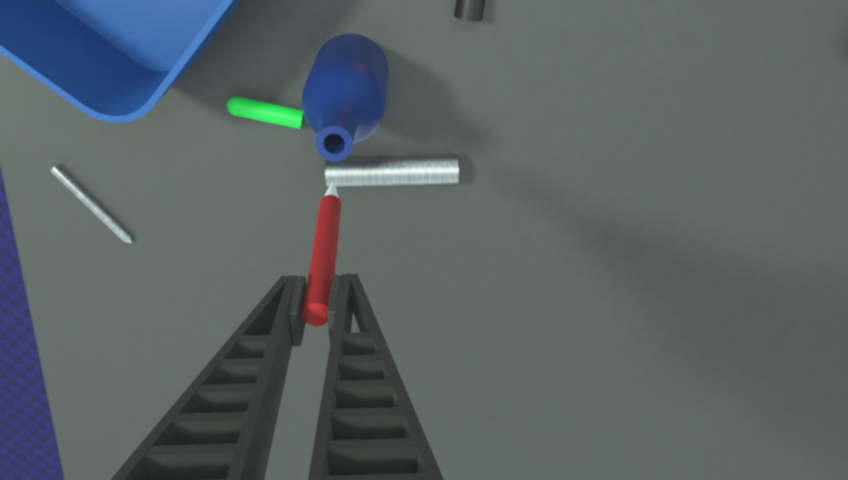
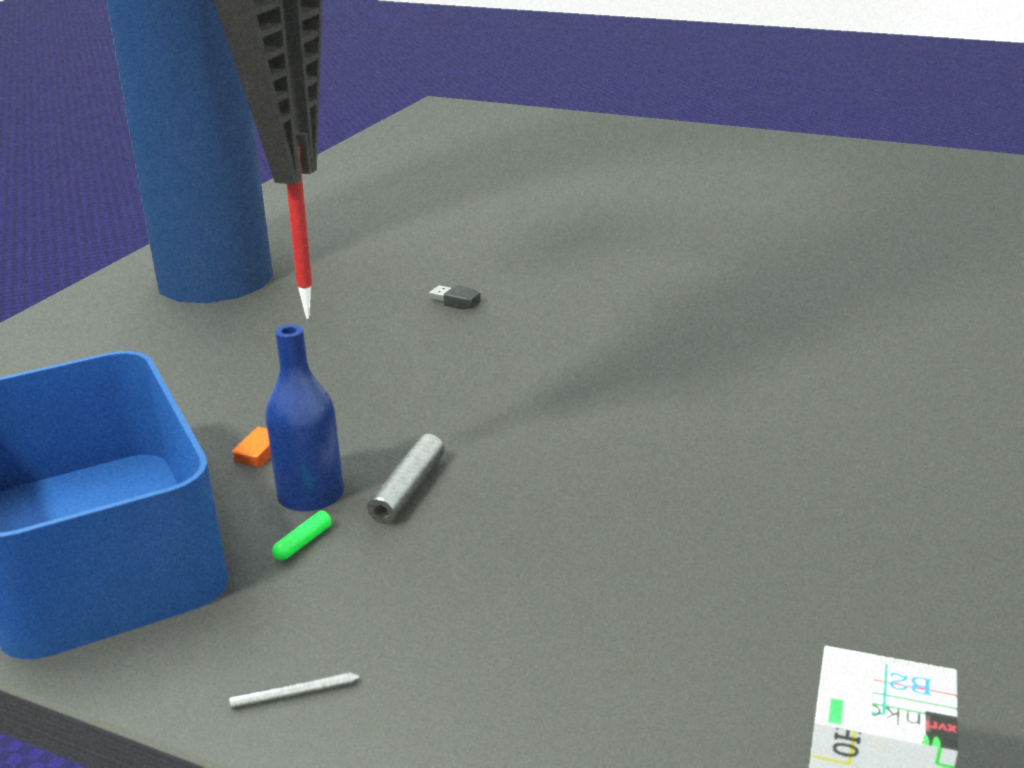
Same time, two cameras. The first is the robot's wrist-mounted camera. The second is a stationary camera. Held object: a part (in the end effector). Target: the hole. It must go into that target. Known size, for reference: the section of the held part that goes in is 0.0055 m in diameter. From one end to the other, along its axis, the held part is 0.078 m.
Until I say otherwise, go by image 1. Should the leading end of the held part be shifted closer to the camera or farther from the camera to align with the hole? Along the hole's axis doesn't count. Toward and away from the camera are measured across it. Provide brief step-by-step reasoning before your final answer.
Image 1: tip at (333, 183), hole at (334, 143)
Image 2: tip at (307, 317), hole at (289, 330)
Let g be the gap along the axis, d the offset away from image 1's camera, and s the offset to the right in image 1
s ≈ 2.5 mm
In image 1 it looks 12.5 mm out along the axis: 0.37 g + 0.93 d - 0.01 s = 12.5
In image 2 it looks 4.6 mm out along the axis: 0.9 g - 0.32 d + 0.29 s = 4.6
Solving: g = 8.0 mm, d = 10.3 mm
Final answer: closer

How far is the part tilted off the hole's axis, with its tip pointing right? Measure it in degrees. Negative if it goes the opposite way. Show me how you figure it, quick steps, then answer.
Tip at (333, 183)
50 mm back along its center line: (323, 259)
If it were straight, that would be at (317, 258)
The difference has a component of 6.5 px right
At about 3.73 px/mm, that's 6.5 / 3.73 = 1.7 mm
Its back end leans asin(1.7 / 50) = 2° that way, so its tip points left
Final answer: -2
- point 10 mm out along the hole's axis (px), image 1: (331, 155)
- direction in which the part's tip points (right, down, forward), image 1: [-0.05, -0.47, 0.88]
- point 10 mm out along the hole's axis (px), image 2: (286, 310)
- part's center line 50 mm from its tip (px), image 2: (297, 209)
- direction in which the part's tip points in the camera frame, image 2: [0.01, 0.89, 0.45]
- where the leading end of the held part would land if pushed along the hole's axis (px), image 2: (309, 334)
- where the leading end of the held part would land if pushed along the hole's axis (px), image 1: (335, 173)

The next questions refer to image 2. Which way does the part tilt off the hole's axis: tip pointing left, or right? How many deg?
left, 1 degree

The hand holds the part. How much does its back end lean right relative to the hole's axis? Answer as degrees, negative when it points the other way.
1
